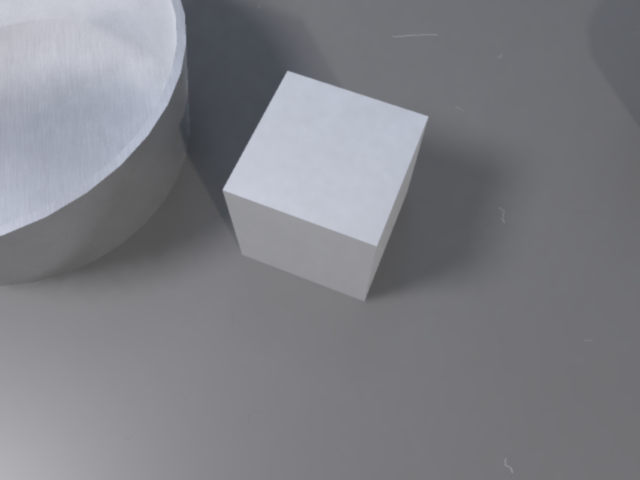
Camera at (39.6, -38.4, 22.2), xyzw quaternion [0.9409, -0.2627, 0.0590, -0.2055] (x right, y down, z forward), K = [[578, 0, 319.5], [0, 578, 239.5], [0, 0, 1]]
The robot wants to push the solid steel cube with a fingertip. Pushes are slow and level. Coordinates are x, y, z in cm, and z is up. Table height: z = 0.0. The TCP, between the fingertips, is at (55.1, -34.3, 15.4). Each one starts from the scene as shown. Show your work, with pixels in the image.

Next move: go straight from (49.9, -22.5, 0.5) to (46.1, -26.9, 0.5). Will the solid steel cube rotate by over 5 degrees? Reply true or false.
Center of mass: (327, 191)
Path: (331, 70) to (308, 173)
Looking along the push, its line passes 1.1 cm right of the center of mass.
Pushing on the right turns it counterclockwise.
Answer: true

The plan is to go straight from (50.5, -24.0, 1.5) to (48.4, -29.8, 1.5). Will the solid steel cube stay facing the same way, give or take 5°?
Center of mass: (327, 191)
Path: (359, 71) to (392, 187)
Looking along the push, its line passes 2.8 cm left of the center of mass.
Pushing on the left turns it clockwise.
Answer: No.
